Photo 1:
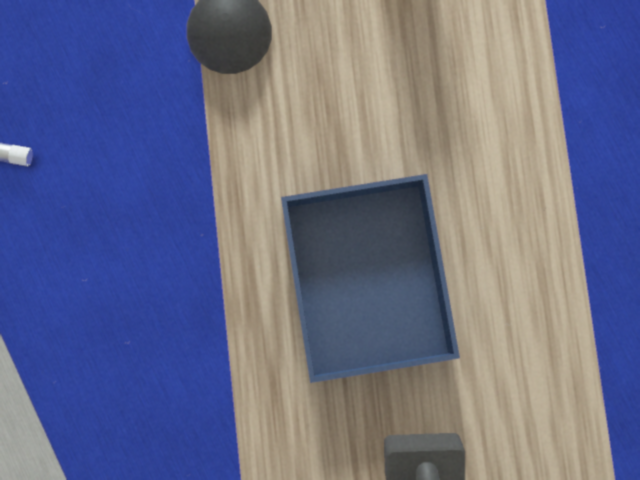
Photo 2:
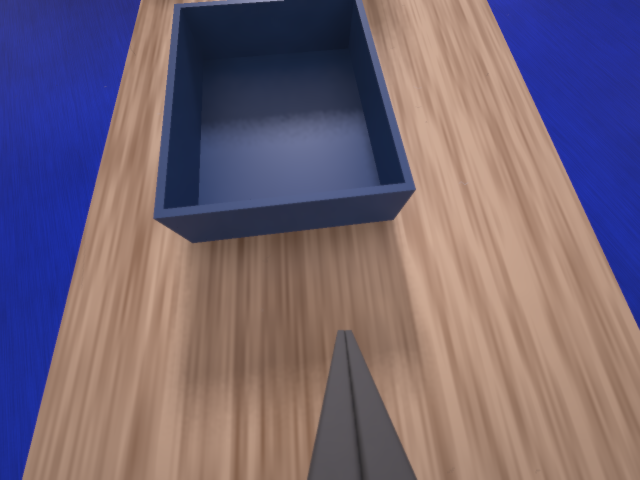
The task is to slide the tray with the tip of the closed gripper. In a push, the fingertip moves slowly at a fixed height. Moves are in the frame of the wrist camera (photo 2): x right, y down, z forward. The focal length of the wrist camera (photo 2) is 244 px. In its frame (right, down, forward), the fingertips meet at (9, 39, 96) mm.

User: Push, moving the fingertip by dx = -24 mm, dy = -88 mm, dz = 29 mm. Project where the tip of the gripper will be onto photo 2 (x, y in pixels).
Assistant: (290, 144)

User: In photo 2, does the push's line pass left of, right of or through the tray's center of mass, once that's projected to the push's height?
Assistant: Through it

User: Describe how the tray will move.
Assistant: It slides along with almost no turn.
